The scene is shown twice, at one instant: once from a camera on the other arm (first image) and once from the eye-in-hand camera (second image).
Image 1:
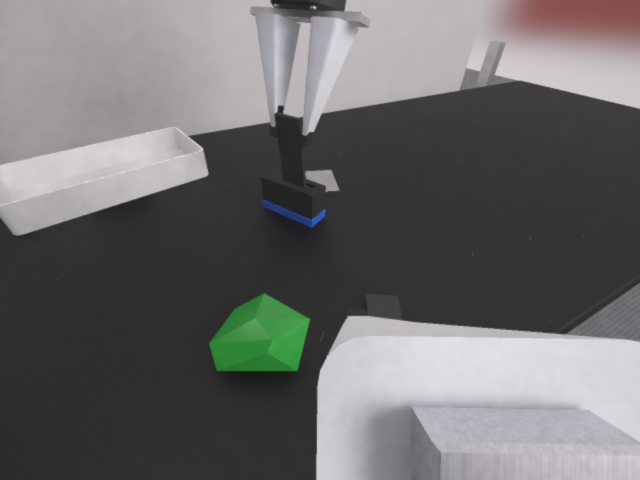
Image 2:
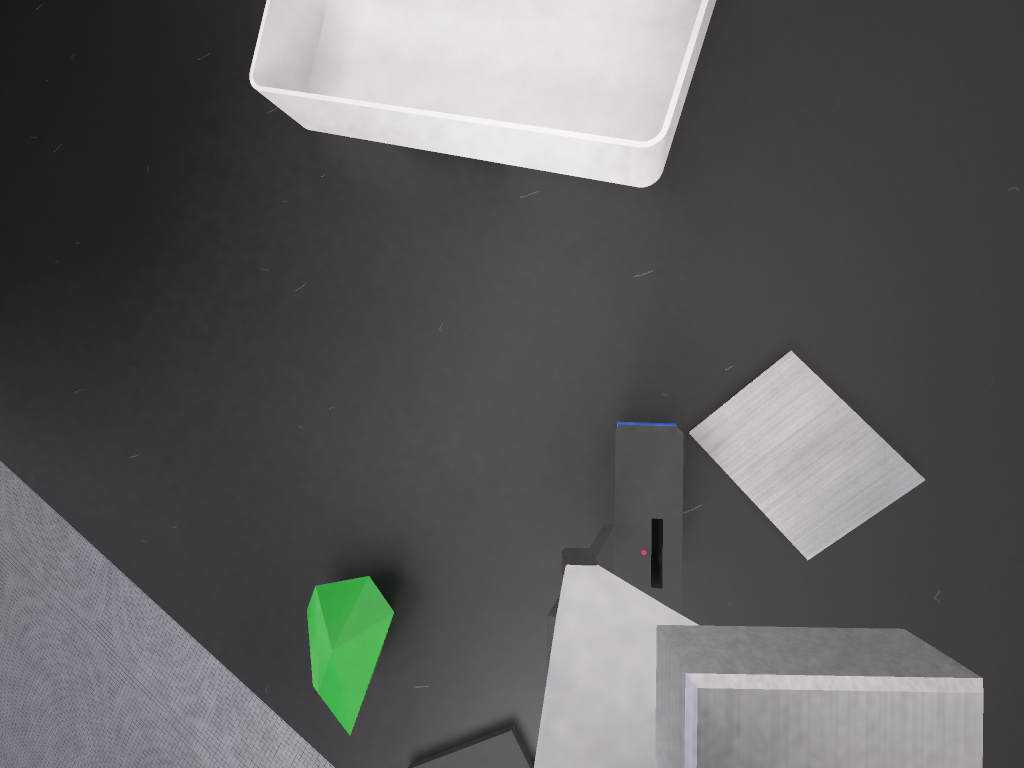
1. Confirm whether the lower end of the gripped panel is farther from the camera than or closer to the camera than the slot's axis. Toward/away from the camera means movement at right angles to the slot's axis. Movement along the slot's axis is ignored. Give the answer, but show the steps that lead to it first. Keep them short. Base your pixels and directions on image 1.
Image 1: tip at (294, 183), slot at (304, 183)
Image 2: tip at (609, 559), slot at (656, 553)
Let g be the gap along the axis, d the offset away from image 1's camera, and s the offset to the right in image 1
s ≈ -10.1 mm
In image 1 it looks 0.1 mm out along the axis: 0.87 g + 0.5 d + 0.01 s = 0.1
In image 2 it looks -18.3 mm across the axis (right is positive): 0.88 d + 0.47 s = -18.3
Solving: g = 9.1 mm, d = -15.4 mm
=> closer

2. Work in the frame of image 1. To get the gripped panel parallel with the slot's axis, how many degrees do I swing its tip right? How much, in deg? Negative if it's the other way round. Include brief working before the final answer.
Tip at (294, 183)
50 mm back along its center line: (290, 139)
If it were straight, that would be at (293, 136)
The difference has a component of 3.5 px left
At about 1.06 px/mm, that's 3.5 / 1.06 = 3.3 mm
Its tail end leans asin(3.3 / 50) = 4° that way, so its tip points right
=> -4

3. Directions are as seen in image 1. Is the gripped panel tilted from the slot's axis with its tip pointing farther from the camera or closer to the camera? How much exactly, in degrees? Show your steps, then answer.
If it were straight, the gripped panel would be seen about 60° from end-on
It's seen about 54° from end-on
Its tail end leans 60 - 54 = 6° closer to the camera, so its tip points farther from the camera
=> farther, 6°
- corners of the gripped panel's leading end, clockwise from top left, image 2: (604, 523), (614, 525), (613, 595), (603, 593)
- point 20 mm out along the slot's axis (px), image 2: (659, 574)
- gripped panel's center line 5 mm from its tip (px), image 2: (606, 564)
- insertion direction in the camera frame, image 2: [0.27, 0.00, 0.96]
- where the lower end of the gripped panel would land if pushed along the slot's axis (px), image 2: (610, 550)
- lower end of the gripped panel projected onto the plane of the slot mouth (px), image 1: (294, 190)
